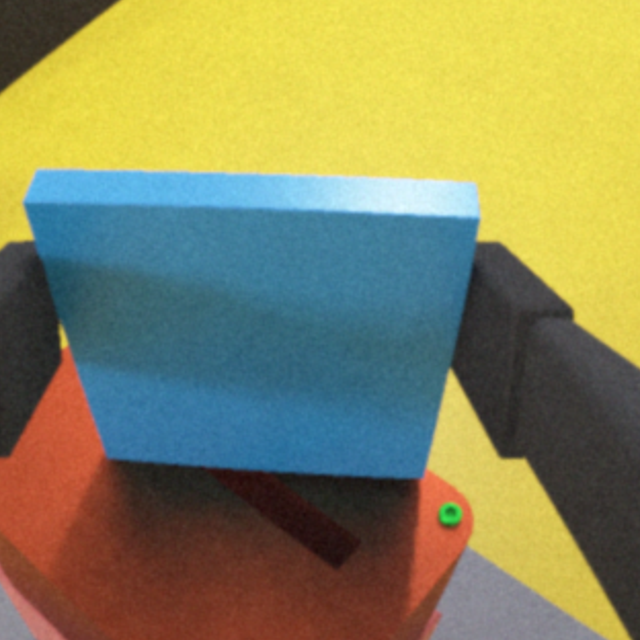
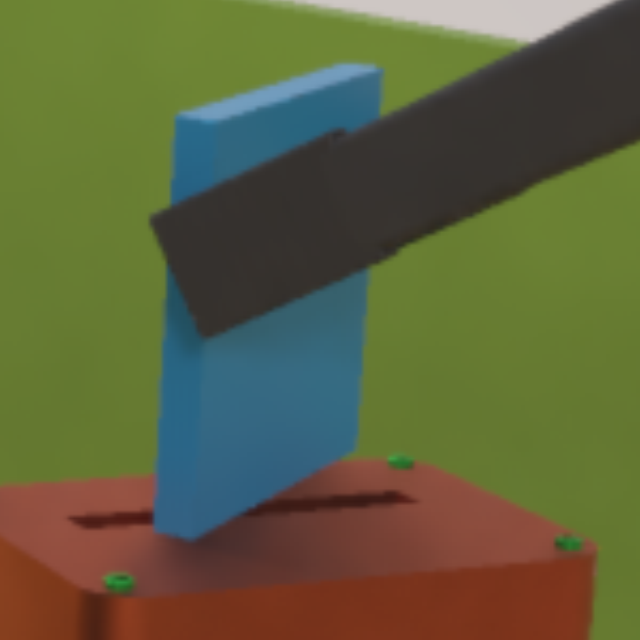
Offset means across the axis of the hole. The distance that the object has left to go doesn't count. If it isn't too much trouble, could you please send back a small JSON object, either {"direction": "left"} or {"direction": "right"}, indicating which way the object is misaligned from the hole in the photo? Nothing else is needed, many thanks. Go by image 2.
{"direction": "right"}
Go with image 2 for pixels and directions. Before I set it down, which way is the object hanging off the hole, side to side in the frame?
Right
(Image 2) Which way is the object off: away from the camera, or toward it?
away
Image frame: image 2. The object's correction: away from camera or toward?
Toward the camera.
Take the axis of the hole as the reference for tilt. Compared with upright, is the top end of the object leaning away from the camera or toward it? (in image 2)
toward
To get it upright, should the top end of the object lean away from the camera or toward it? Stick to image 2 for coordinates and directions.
away
